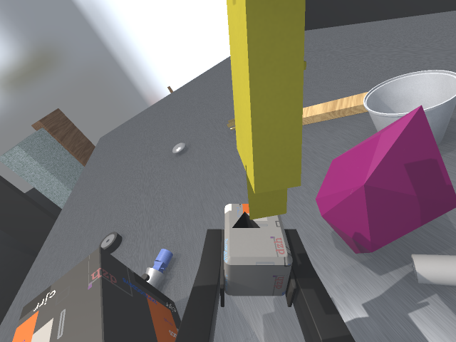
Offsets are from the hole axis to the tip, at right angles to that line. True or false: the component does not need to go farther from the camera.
False

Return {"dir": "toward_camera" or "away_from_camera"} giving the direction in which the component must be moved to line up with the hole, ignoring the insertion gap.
{"dir": "away_from_camera"}

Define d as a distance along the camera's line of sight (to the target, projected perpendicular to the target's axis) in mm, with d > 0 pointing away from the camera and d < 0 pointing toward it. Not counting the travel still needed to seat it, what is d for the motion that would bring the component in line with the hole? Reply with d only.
21

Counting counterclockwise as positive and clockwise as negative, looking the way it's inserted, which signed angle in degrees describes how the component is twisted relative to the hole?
8°

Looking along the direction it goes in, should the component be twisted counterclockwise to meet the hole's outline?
No.

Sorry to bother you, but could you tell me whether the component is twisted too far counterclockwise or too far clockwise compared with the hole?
Counterclockwise

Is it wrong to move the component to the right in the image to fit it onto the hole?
Yes

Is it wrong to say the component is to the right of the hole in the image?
No

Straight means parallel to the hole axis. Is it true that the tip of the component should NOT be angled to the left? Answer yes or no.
no

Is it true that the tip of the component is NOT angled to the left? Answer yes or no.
yes

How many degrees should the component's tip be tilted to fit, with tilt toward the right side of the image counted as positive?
-6°
